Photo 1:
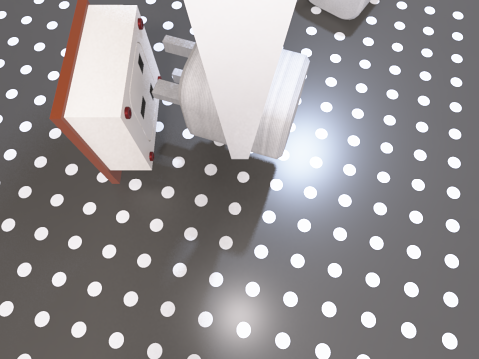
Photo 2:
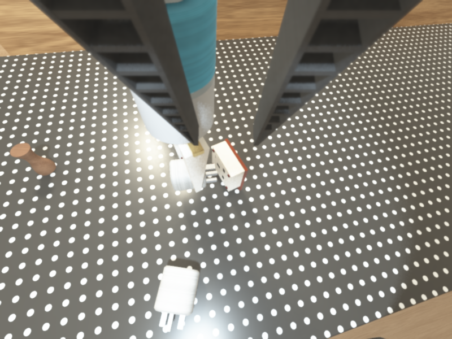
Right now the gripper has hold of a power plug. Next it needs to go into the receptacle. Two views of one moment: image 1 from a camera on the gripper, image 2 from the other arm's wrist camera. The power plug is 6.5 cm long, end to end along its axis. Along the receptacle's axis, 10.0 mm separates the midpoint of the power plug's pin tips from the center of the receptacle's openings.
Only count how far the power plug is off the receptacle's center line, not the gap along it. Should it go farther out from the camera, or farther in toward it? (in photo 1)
Farther out from the camera, 5.4 mm.
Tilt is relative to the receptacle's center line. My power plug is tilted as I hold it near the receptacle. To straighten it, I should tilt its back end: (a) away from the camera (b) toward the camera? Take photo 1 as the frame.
a
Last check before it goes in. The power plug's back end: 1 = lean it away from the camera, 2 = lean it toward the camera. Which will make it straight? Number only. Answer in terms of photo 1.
1
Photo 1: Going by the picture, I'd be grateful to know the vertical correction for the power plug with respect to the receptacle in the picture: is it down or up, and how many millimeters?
Down, 8.8 mm
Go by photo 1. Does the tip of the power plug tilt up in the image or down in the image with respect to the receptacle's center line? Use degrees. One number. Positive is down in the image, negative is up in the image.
-14
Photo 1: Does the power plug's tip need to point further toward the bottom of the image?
Yes
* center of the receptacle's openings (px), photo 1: [144, 94]
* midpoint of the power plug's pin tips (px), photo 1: [161, 75]
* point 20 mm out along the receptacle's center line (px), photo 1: [185, 94]
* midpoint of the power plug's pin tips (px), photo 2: [216, 170]
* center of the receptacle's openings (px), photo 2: [220, 169]
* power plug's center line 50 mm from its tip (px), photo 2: [182, 175]
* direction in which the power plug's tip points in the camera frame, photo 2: [0.98, -0.12, 0.15]
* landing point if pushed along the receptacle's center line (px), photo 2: [222, 168]
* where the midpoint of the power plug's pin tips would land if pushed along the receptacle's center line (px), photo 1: [140, 75]
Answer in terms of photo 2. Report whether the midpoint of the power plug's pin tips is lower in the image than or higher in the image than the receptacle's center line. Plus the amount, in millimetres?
higher, 0.7 mm
